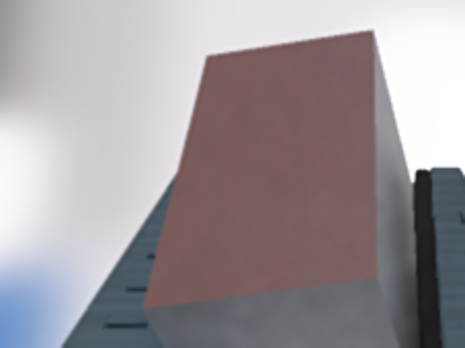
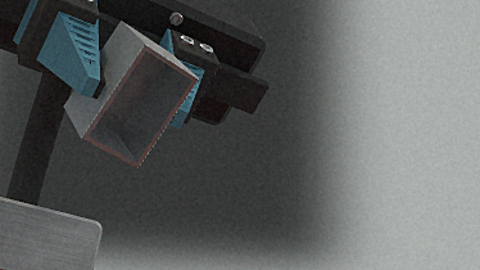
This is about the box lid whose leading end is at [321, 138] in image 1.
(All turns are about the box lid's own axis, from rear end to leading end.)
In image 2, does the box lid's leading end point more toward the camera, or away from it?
toward
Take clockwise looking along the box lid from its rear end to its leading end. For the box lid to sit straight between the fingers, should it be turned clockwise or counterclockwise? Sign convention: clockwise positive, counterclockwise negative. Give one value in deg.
11
